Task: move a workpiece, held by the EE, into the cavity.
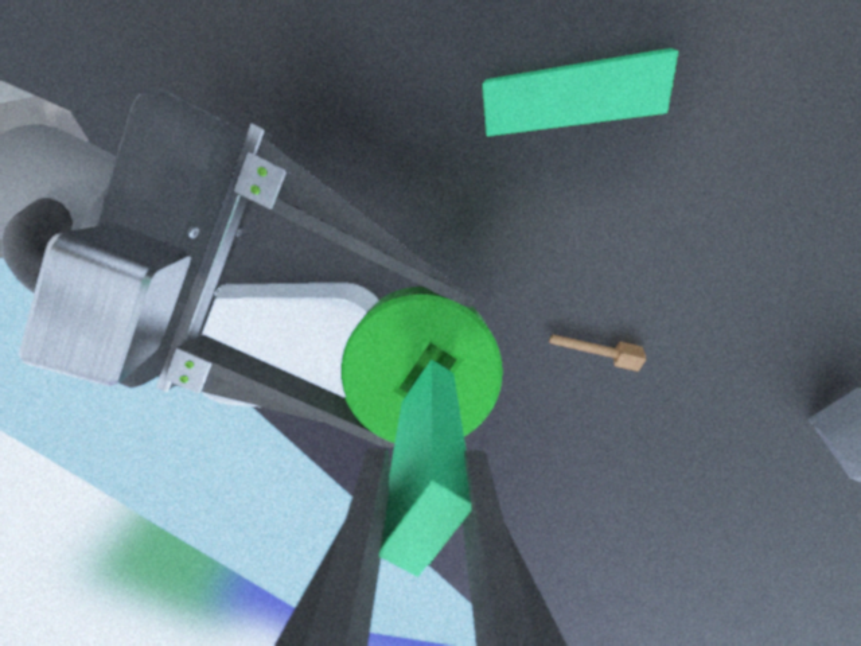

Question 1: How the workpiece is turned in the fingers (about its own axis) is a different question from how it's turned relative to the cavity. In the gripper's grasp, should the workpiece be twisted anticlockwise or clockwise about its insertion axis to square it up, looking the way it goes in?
Anticlockwise
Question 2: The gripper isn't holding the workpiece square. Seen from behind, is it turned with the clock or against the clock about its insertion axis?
It's turned with the clock.
